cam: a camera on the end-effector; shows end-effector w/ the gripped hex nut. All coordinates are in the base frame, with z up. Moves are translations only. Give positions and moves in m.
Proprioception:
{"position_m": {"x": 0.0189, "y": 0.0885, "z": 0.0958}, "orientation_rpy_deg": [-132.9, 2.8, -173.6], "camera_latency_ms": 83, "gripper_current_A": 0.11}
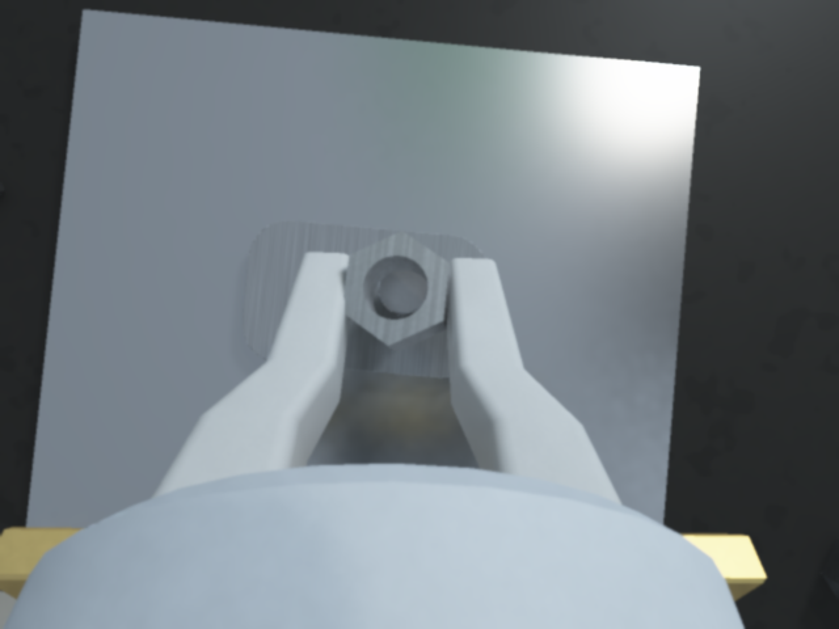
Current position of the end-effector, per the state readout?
{"x": 0.0189, "y": 0.0885, "z": 0.0958}
